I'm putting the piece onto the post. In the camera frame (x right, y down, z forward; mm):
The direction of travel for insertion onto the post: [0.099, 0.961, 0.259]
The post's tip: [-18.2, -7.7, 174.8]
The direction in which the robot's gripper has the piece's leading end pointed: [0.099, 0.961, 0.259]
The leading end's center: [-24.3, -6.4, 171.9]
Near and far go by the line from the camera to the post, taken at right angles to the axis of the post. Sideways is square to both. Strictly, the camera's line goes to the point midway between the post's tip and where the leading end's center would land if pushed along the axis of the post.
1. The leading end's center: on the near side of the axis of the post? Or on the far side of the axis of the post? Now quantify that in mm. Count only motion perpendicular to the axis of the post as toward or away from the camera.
2.2 mm to the near side
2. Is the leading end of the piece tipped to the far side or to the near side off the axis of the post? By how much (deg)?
0.0 degrees
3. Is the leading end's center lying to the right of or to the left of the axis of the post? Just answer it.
Left
